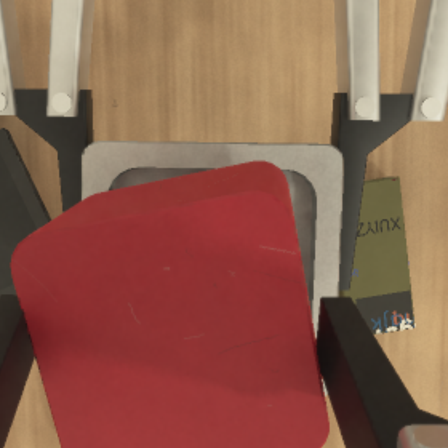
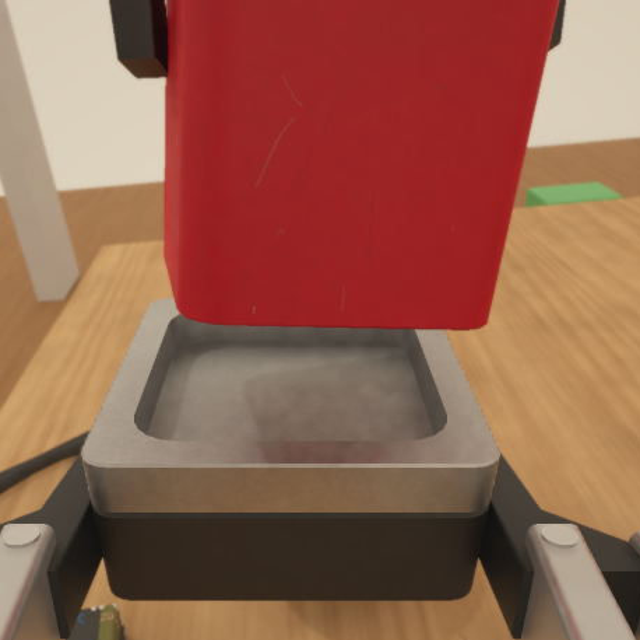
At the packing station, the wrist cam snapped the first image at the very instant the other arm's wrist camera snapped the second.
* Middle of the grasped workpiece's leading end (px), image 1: (196, 281)
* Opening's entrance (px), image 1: (210, 273)
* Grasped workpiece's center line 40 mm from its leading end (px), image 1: (172, 347)
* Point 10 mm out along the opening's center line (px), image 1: (211, 279)
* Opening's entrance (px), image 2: (290, 362)
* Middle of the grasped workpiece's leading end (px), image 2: (309, 286)
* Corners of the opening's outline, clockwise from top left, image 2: (174, 308), (407, 308), (456, 440), (124, 440)
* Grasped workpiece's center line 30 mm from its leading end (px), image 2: (330, 78)
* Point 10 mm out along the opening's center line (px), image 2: (290, 309)
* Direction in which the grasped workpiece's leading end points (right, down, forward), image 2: [-0.09, 0.90, 0.42]
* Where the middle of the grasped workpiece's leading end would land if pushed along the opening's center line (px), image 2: (308, 362)
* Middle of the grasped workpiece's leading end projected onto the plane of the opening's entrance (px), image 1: (197, 273)
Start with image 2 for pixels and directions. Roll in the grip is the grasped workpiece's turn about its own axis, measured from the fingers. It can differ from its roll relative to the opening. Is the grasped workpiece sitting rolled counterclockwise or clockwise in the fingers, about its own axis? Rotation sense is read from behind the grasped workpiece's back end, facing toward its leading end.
Counterclockwise
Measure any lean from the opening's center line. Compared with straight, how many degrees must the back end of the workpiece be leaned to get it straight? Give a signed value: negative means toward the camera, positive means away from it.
-8.0°
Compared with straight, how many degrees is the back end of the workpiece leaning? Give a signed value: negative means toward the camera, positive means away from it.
+8.0°
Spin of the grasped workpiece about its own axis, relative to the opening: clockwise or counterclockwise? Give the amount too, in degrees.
Counterclockwise, 12.5°
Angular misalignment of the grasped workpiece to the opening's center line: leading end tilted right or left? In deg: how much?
Left, 5.0°
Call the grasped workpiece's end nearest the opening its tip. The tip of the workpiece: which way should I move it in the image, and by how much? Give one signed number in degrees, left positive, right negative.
-5.0°
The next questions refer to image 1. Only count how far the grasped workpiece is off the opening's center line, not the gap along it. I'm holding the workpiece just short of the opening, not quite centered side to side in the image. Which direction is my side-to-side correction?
Rightward.
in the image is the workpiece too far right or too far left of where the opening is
too far left
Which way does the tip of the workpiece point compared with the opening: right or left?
Right
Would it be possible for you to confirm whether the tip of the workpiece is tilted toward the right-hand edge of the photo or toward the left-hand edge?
It is tilted toward the right-hand edge.
